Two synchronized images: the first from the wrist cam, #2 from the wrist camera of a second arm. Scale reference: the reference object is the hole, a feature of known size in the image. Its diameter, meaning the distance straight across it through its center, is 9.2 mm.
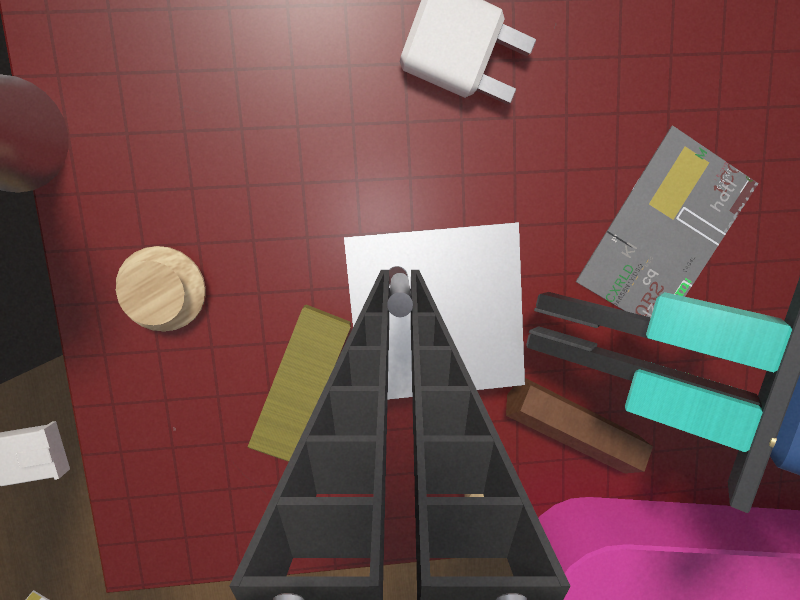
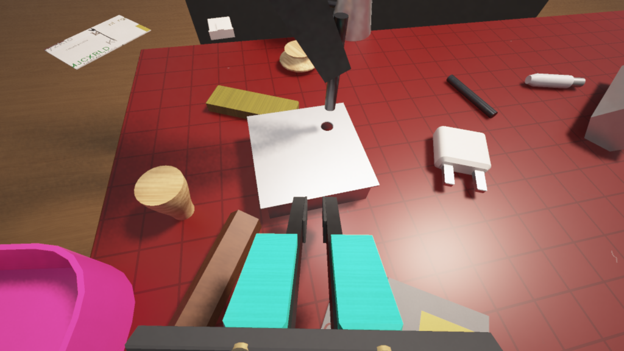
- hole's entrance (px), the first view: (396, 277)
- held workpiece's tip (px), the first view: (399, 281)
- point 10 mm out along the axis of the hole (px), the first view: (398, 280)
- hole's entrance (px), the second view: (327, 125)
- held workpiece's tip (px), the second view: (329, 107)
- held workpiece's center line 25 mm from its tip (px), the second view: (334, 73)
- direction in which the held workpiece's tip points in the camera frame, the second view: [-0.04, 0.60, 0.80]
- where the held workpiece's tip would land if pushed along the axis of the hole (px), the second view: (327, 125)
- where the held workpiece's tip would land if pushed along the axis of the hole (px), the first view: (396, 276)

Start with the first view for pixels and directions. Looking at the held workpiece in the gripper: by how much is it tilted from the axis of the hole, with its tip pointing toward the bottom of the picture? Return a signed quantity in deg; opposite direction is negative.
1

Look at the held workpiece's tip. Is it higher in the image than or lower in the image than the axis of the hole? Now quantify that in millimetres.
higher, 0.4 mm

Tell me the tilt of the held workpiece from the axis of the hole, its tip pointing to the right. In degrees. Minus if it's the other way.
4
